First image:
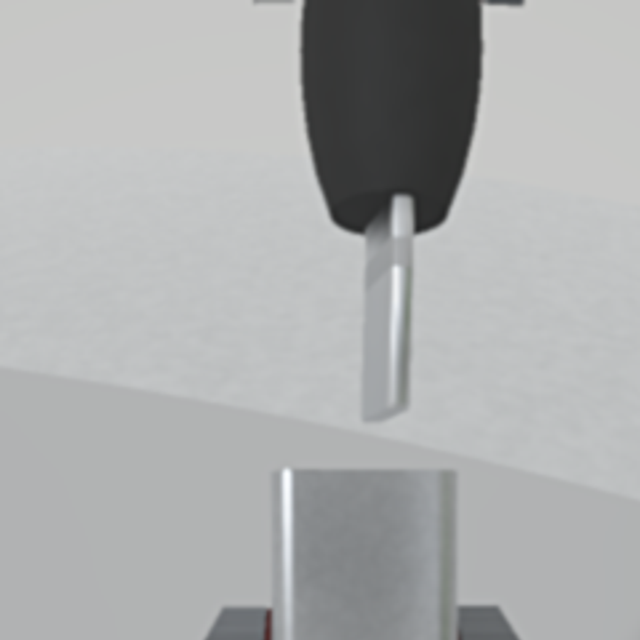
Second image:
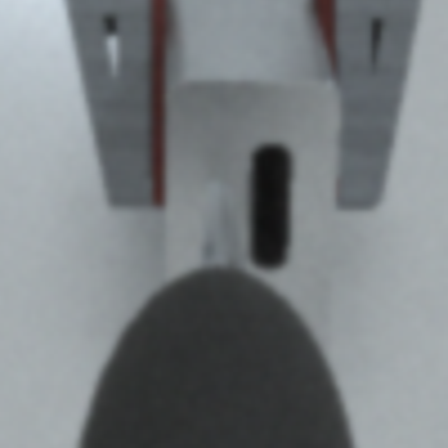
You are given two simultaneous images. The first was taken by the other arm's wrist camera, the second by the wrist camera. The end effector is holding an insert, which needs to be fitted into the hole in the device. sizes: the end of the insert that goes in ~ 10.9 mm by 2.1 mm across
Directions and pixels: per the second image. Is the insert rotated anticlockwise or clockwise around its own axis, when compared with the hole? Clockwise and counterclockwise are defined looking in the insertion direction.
Anticlockwise
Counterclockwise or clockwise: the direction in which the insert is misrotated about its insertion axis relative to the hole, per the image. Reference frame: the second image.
counterclockwise
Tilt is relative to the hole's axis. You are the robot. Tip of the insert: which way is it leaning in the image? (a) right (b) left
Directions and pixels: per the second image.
a
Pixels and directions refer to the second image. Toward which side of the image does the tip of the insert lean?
Right
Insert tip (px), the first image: [384, 415]
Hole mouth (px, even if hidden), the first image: [342, 479]
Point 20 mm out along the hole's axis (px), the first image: [339, 273]
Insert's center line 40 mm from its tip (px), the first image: [390, 44]
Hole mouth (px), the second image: [270, 207]
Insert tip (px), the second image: [228, 235]
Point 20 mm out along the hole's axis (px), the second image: [283, 308]
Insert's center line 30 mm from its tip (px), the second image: [222, 414]
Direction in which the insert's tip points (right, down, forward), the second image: [0.06, -0.62, 0.78]
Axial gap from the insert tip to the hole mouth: 6.0 mm
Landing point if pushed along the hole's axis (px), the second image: [226, 207]
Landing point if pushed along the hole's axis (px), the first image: [384, 479]
